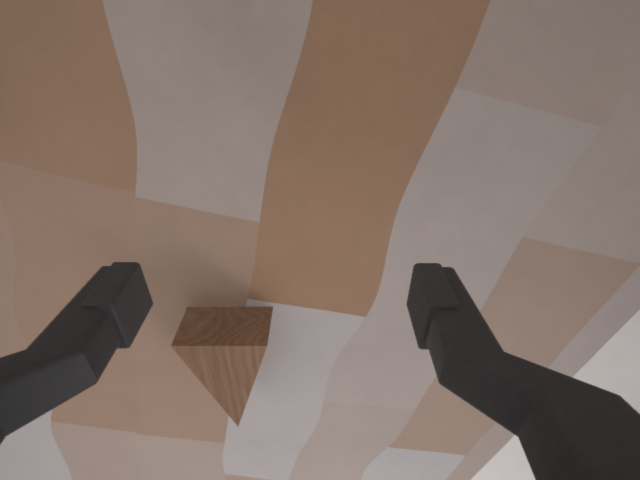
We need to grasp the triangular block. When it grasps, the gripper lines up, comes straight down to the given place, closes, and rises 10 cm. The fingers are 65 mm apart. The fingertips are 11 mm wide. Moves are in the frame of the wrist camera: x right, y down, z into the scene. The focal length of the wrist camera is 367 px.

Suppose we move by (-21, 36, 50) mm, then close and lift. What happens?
It's held firmly, and lifts cleanly.
